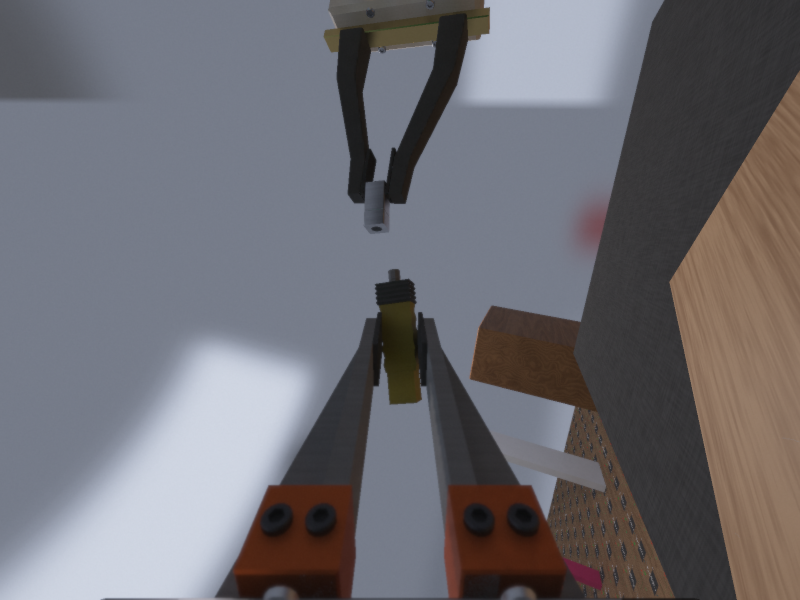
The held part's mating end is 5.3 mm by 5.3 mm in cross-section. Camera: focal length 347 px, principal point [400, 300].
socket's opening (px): [376, 229]
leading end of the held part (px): [393, 270]
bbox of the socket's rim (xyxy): [371, 226, 382, 231]
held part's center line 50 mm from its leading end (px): [403, 375]
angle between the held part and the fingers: 60°
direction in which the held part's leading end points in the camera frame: [-0.09, -0.98, 0.17]
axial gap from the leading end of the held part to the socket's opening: 22.6 mm
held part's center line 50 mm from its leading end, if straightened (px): [392, 375]
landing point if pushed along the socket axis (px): [394, 227]

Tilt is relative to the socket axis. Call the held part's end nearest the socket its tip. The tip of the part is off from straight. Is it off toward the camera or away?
toward

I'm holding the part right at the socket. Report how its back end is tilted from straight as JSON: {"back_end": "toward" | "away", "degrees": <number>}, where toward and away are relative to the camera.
{"back_end": "away", "degrees": 3}

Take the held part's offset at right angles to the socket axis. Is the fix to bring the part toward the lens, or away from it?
Away from the lens, 2.6 mm.
